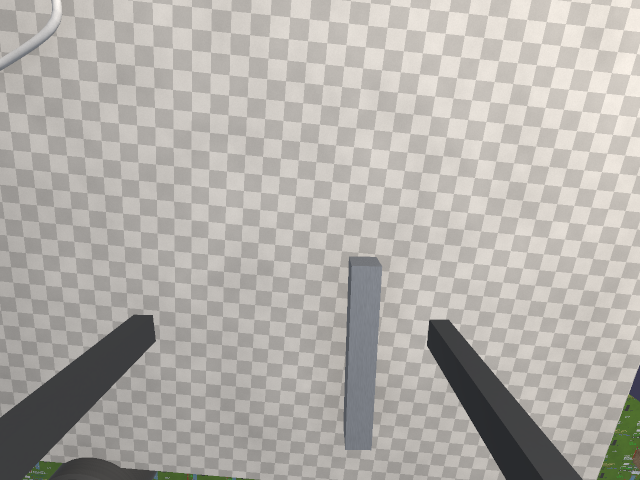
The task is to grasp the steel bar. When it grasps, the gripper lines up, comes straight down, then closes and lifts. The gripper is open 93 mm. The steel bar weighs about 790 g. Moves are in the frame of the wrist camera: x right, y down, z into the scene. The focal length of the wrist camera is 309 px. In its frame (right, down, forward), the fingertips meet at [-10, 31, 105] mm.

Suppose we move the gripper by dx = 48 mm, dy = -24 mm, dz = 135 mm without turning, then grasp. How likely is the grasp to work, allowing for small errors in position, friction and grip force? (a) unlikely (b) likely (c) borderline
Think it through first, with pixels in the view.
Open fingertips: [308, 247] and [428, 249]
Their height above the table: 16 mm
Way in: clear.
Between the pads: nothing. They close 7 mm to the side of it.
Answer: a

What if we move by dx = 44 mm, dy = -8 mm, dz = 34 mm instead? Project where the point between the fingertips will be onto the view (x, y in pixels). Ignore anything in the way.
[395, 289]

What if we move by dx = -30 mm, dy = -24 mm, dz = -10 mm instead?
[191, 261]
